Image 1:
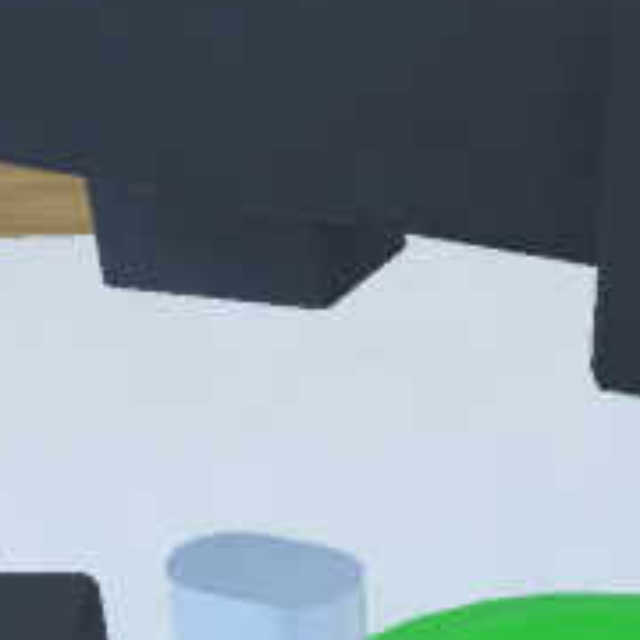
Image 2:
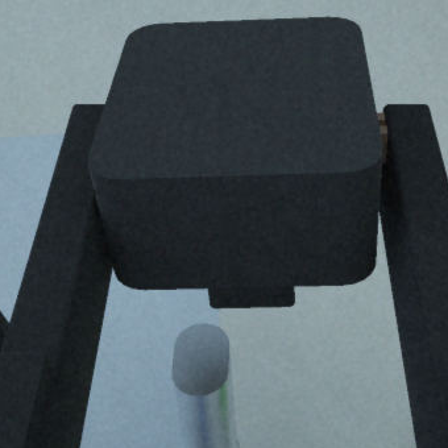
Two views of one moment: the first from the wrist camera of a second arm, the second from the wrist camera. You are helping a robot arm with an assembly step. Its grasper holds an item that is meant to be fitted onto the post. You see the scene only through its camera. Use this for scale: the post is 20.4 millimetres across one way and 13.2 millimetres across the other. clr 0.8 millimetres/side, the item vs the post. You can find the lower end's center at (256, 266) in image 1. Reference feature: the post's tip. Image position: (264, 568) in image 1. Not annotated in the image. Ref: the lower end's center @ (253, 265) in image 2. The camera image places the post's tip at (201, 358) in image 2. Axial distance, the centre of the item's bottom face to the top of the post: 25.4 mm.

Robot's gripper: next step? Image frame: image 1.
Swing the item's tail end 3 degrees right, pivoting on its lower end. Shift the item 0.0014 m left and 0.0142 m toward the camera. Then guide it straight on.
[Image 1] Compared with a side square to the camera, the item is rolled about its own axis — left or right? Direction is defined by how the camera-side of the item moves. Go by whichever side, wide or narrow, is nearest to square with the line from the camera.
Left
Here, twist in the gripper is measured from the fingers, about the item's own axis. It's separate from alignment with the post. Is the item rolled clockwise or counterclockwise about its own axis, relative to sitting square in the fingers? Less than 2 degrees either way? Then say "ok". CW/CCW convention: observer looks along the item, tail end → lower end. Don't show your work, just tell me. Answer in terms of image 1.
ok
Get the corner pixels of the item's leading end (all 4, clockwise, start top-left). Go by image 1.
(98, 287), (193, 225), (411, 246), (328, 312)
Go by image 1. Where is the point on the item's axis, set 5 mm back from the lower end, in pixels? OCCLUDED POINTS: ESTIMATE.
(250, 216)
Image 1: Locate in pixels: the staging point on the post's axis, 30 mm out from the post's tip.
(242, 272)
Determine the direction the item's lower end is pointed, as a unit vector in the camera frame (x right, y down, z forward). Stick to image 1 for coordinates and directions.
[0.06, 0.83, 0.56]
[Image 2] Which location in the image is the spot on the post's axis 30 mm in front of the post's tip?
(190, 273)
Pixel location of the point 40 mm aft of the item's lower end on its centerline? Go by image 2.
(241, 113)
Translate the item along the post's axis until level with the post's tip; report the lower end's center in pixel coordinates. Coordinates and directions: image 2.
(256, 336)
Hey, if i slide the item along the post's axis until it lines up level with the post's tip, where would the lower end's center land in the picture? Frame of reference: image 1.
(273, 503)
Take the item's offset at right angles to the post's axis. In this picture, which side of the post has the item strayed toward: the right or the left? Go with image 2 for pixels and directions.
It has strayed toward the right.
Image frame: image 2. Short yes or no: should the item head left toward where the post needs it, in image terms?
Yes
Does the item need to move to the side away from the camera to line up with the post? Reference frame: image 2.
No
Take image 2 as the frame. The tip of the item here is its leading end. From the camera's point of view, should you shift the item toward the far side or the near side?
The near side
